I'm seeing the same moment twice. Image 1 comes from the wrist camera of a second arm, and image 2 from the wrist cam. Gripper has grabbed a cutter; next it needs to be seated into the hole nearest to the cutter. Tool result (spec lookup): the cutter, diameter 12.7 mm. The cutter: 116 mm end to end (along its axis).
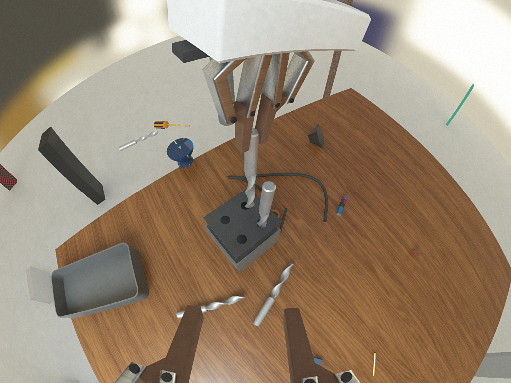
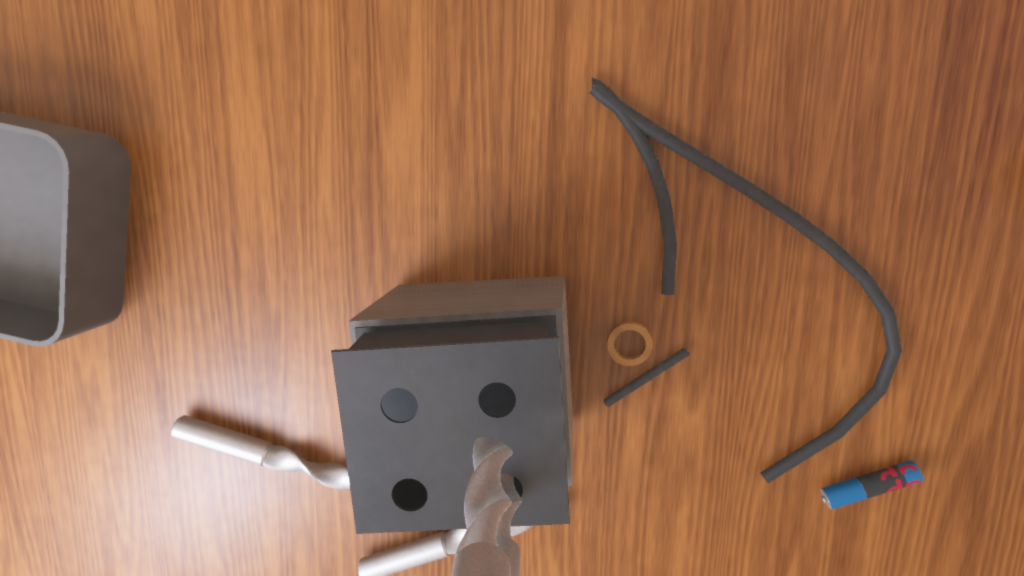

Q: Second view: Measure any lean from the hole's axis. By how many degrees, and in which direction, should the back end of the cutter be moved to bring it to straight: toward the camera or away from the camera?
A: 3°, away from the camera
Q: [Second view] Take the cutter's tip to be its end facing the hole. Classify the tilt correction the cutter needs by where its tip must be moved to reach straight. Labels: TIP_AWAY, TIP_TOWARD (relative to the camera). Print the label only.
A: TIP_TOWARD
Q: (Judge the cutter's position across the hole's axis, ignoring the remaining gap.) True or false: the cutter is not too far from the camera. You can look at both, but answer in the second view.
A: False
